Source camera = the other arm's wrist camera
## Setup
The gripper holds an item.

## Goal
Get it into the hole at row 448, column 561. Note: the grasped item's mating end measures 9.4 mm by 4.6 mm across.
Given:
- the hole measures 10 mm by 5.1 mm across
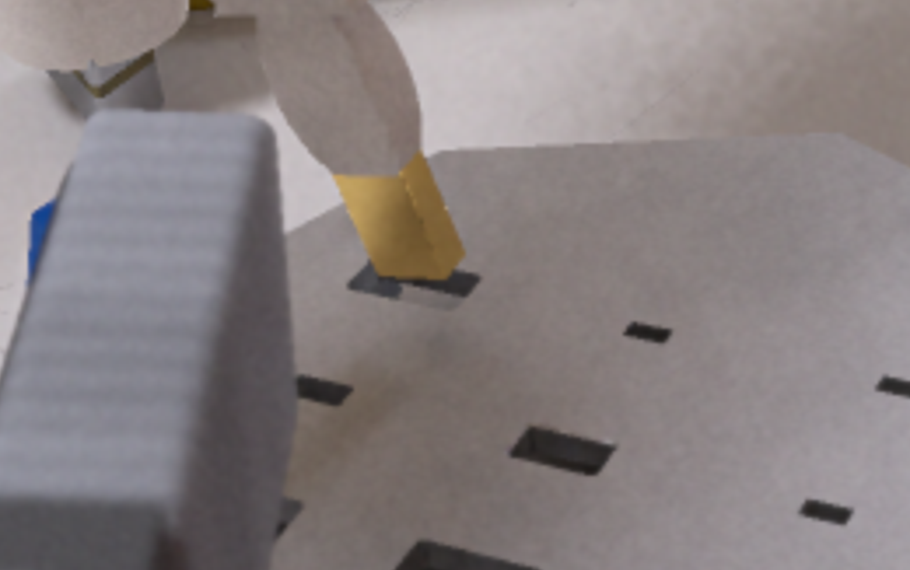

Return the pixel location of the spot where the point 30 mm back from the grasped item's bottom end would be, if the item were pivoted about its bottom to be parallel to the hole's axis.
[381, 22]

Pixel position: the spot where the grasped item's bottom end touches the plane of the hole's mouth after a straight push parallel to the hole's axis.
[430, 316]

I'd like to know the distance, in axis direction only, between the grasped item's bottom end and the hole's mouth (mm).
7 mm

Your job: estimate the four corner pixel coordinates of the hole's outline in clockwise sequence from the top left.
[529, 423], [616, 443], [594, 475], [505, 453]

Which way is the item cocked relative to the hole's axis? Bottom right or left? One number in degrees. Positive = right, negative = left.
12.3

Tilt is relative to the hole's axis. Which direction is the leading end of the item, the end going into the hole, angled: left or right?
right

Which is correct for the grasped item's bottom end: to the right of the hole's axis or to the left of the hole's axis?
Left

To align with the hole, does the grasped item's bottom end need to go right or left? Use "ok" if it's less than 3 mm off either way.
Right

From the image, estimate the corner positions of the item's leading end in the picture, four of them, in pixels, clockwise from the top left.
[399, 251], [466, 254], [445, 279], [378, 276]

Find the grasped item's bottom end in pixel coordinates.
[422, 265]

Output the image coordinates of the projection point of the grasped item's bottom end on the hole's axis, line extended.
[554, 396]

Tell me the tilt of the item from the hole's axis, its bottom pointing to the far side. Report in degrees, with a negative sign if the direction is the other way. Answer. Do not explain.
-2.9

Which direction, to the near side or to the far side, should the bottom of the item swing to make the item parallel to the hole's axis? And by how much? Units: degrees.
Far side, 2.9°

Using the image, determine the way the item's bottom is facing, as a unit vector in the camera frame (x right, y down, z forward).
[0.30, 0.78, 0.55]

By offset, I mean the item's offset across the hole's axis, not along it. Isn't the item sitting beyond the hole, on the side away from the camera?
Yes

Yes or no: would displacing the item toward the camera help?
Yes
